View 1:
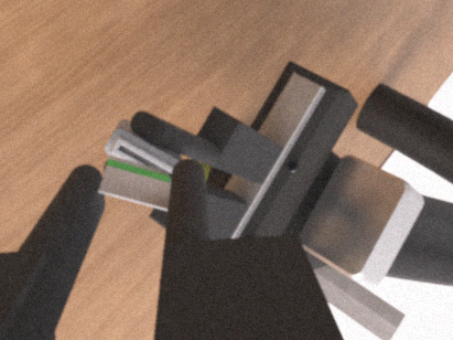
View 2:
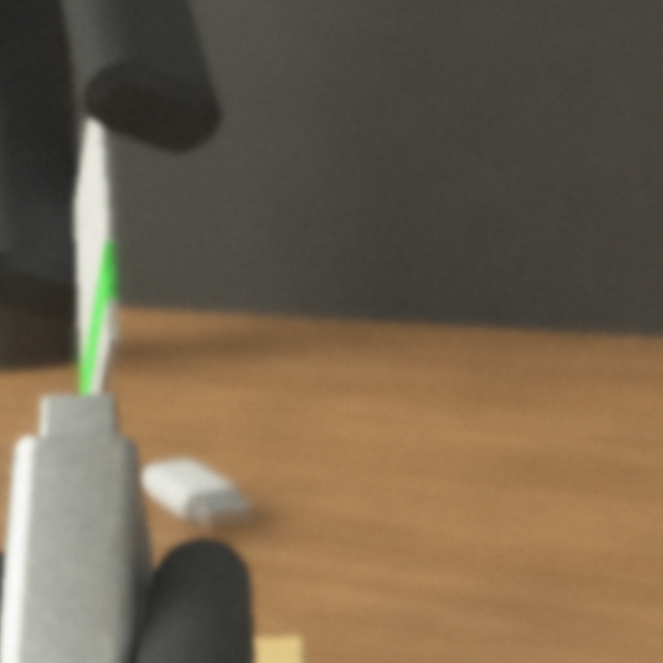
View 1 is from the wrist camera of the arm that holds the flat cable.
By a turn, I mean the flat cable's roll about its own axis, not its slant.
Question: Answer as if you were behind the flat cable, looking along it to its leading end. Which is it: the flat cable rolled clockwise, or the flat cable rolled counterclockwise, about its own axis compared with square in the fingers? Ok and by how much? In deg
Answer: 21° clockwise

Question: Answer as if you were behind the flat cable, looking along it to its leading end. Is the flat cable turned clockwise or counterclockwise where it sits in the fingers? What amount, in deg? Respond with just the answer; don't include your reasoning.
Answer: 21° clockwise

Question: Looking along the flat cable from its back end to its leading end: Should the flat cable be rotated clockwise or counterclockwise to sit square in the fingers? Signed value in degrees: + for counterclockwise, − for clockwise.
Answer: 21
